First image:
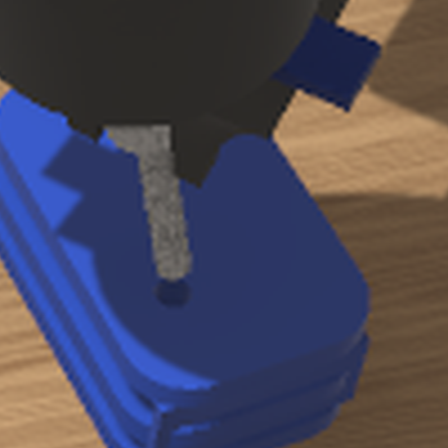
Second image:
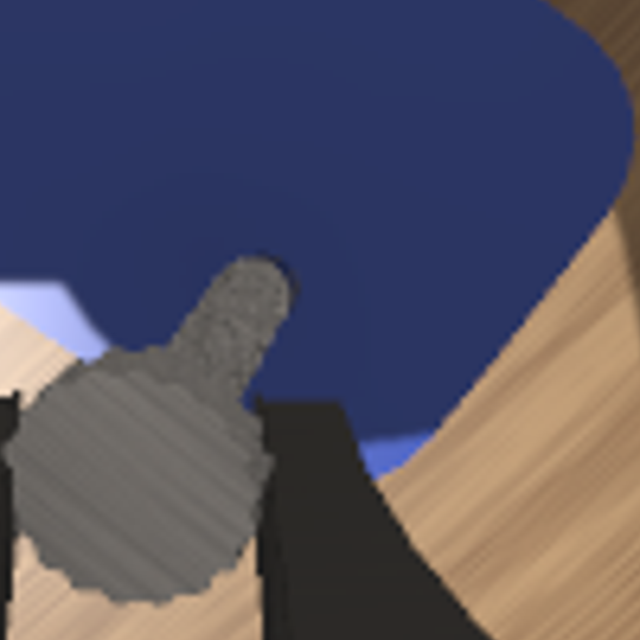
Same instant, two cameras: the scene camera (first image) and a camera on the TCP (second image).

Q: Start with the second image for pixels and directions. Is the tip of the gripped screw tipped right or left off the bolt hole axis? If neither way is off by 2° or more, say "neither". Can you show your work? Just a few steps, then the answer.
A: Tip at [252, 293]
50 mm back along its center line: [129, 489]
If it were straight, that would be at [308, 496]
The difference has a component of 171.4 px left
At about 13.98 px/mm, that's 171.4 / 13.98 = 12.3 mm
Its rear end leans asin(12.3 / 50) = 14° that way, so its tip points right
Answer: right

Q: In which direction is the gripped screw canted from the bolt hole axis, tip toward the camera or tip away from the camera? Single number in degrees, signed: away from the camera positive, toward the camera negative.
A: 4

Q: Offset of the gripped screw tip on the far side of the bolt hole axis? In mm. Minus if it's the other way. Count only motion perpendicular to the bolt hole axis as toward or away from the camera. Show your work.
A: The second image: tip at [252, 293], bolt hole at [261, 290]
The first image: tip at [174, 267], bolt hole at [173, 292]
Let g be the gap along the axis, d the offset away from the second image's camera, and s the offset to the right in the second image
s ≈ -0.9 mm
In the second image it looks 0.0 mm out along the axis: 0.31 g + 0.95 d + 0.01 s = 0.0
In the first image it looks 5.6 mm out along the axis: 0.6 g - 0.8 d - 0.02 s = 5.6
Solving: g = 6.5 mm, d = -2.1 mm
Answer: -2.1

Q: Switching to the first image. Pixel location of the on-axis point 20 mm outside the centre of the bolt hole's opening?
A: [184, 239]

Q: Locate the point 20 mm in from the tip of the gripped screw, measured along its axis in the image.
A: [164, 205]

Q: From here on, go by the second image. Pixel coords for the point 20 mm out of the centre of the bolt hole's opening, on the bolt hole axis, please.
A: [279, 352]

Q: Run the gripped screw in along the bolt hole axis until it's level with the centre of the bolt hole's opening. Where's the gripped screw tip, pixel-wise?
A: [247, 275]

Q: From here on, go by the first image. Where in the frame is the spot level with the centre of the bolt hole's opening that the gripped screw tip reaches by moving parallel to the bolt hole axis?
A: [170, 284]

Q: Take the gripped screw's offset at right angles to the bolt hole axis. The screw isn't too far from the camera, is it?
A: Yes, it is.
